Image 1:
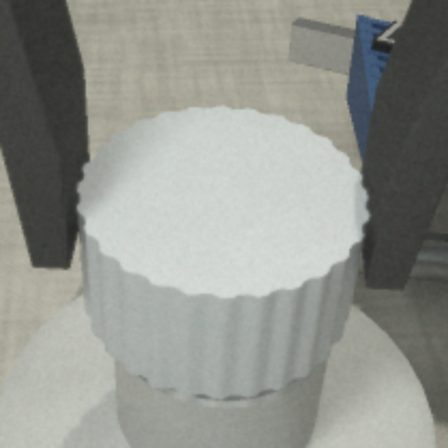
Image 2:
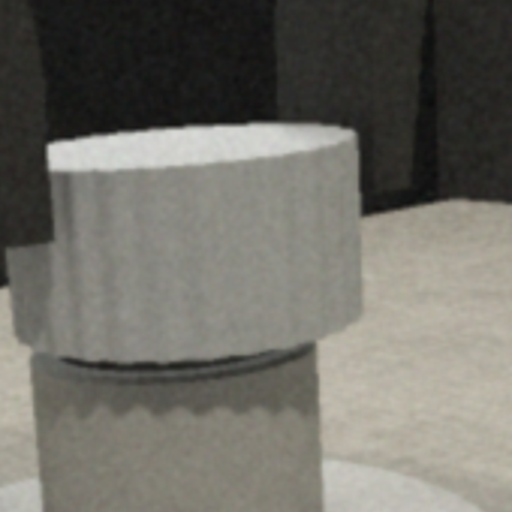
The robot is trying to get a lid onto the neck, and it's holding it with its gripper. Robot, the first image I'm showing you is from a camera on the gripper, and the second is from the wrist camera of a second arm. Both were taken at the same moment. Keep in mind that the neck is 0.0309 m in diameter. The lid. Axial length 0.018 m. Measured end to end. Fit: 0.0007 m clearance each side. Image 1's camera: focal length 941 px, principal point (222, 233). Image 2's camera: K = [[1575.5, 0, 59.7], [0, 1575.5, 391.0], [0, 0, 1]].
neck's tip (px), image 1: (223, 315)
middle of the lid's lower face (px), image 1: (217, 292)
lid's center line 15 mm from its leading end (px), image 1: (222, 211)
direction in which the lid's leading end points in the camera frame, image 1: [-0.05, 0.73, 0.68]
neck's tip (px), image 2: (171, 342)
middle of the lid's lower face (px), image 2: (186, 320)
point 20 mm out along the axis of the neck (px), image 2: (158, 155)
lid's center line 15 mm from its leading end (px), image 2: (177, 179)
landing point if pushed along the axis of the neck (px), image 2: (188, 343)
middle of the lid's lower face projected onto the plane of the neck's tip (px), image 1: (216, 304)
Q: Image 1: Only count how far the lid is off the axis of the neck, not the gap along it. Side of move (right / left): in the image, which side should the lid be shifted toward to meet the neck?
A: Right
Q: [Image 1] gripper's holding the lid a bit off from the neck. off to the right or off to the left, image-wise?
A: to the left
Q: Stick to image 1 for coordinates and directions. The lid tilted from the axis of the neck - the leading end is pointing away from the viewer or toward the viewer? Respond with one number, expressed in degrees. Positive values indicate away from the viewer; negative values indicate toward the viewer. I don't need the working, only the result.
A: 0
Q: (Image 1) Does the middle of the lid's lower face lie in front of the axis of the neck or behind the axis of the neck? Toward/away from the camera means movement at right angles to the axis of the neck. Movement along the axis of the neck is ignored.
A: behind
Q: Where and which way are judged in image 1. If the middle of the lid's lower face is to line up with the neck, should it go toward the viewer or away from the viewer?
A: toward
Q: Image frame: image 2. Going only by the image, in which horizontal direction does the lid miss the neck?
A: Rightward
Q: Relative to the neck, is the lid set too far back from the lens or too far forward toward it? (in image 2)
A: Too far forward toward the lens, 1.2 mm.
